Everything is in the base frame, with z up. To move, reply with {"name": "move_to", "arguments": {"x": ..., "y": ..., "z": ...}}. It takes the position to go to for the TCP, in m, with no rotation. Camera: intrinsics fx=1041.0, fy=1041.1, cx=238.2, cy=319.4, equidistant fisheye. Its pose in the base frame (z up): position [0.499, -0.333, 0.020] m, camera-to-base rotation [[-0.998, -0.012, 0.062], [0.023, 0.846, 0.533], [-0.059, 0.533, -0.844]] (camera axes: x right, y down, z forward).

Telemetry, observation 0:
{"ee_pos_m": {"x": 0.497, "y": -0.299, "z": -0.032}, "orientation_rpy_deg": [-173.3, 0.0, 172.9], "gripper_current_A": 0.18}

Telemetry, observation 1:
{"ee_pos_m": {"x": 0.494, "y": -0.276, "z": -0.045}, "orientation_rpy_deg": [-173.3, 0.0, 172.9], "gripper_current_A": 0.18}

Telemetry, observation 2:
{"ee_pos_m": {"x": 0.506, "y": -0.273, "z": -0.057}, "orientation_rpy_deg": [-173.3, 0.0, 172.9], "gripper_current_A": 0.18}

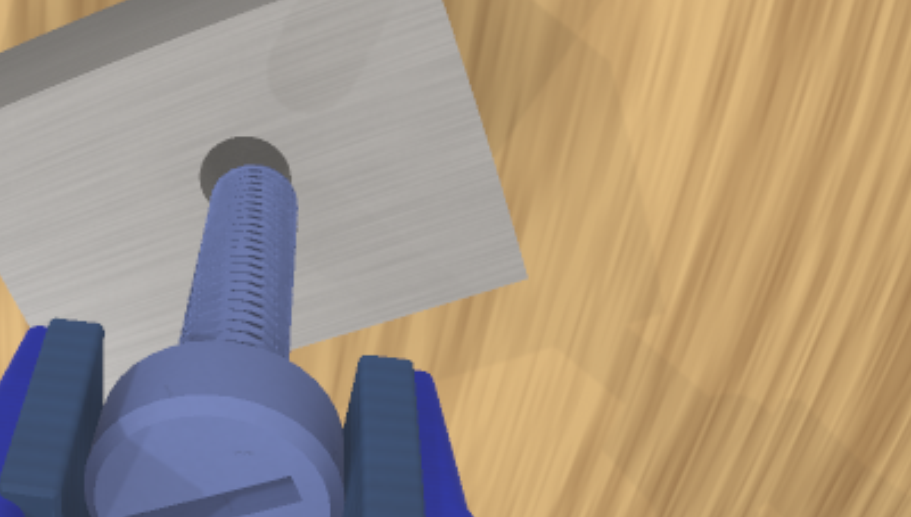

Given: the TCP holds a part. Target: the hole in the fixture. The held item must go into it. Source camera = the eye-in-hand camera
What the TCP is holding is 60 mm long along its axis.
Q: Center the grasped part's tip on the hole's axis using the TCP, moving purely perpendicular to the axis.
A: {"name": "move_to", "arguments": {"x": 0.508, "y": -0.273, "z": -0.057}}

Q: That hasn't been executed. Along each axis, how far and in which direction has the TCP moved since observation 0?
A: {"x": 0.009, "y": 0.026, "z": -0.025}
